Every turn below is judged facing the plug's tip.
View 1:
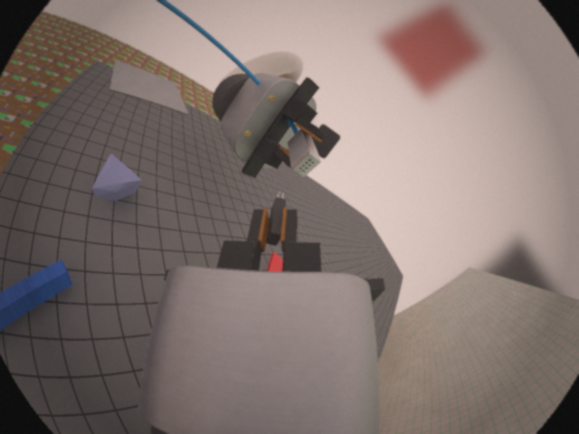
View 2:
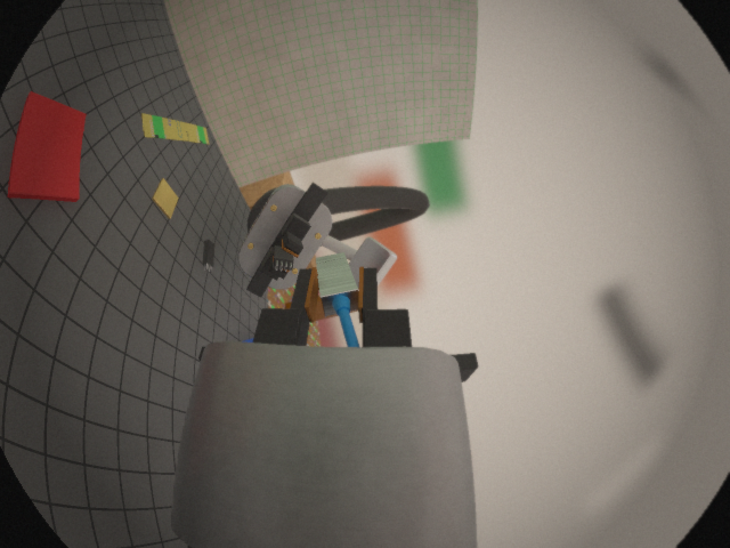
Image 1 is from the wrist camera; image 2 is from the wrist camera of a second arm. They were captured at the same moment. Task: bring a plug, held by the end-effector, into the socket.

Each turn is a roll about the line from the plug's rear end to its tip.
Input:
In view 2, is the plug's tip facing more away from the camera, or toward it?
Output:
toward
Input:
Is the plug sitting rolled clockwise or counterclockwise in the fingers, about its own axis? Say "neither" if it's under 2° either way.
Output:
counterclockwise
